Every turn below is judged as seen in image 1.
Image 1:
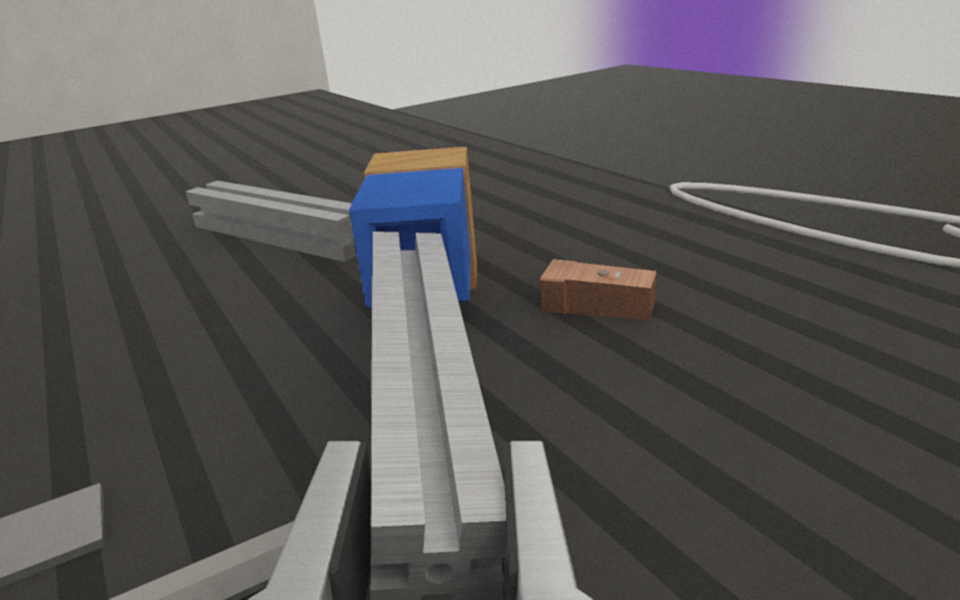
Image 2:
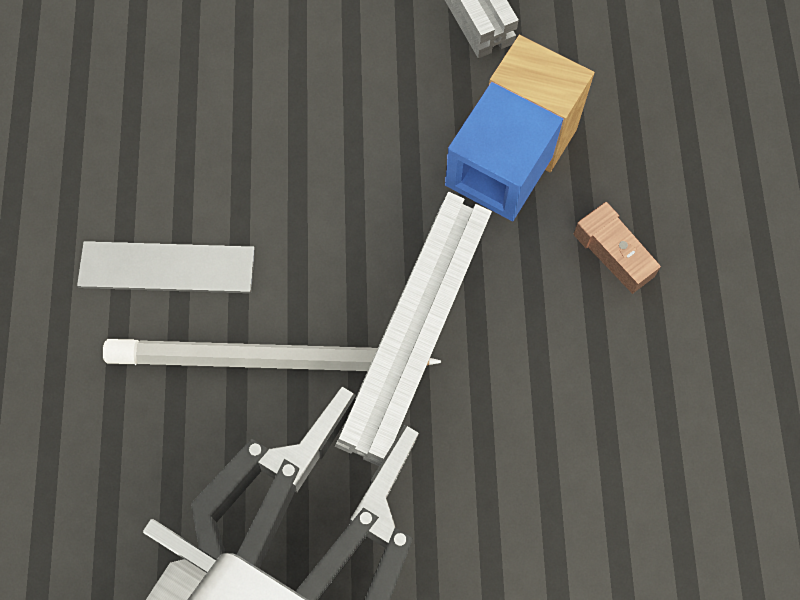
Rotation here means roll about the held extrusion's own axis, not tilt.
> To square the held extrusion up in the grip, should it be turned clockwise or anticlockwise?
anticlockwise
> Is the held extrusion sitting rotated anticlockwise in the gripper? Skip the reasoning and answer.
no
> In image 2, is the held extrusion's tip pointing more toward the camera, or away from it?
away
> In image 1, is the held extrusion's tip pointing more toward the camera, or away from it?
away
